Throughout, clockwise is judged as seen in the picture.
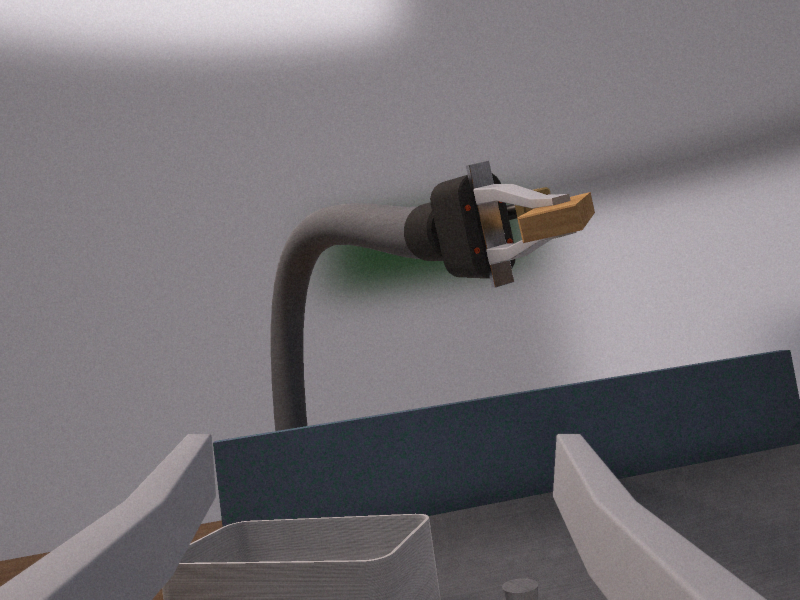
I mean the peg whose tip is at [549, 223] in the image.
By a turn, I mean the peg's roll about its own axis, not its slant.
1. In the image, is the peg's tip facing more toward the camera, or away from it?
toward

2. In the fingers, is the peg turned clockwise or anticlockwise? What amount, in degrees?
anticlockwise, 1.3°
